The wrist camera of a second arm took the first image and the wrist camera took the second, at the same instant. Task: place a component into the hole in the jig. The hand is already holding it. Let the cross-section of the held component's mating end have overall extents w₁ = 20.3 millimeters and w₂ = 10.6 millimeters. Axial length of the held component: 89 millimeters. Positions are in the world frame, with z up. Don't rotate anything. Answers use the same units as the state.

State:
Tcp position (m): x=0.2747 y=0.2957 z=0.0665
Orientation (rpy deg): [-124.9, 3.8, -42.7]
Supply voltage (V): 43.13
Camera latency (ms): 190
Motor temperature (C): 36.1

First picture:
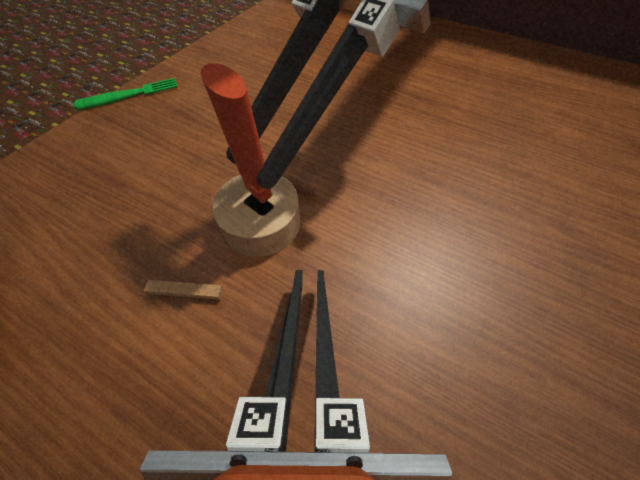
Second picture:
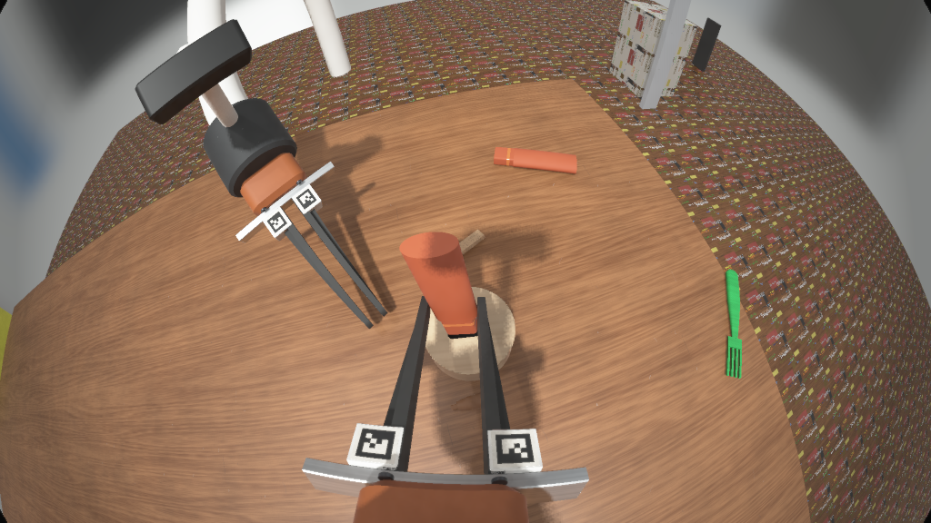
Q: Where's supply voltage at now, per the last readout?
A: 43.13 V
